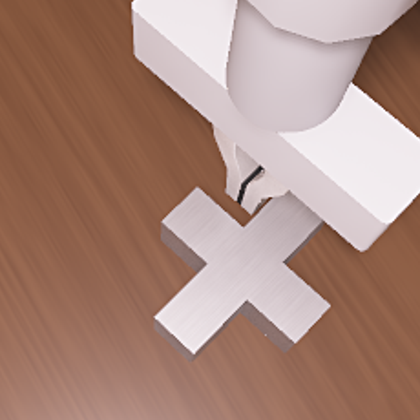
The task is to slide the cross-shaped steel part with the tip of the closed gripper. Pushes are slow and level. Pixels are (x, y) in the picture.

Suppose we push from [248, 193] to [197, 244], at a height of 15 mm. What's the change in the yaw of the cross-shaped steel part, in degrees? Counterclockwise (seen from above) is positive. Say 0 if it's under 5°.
24
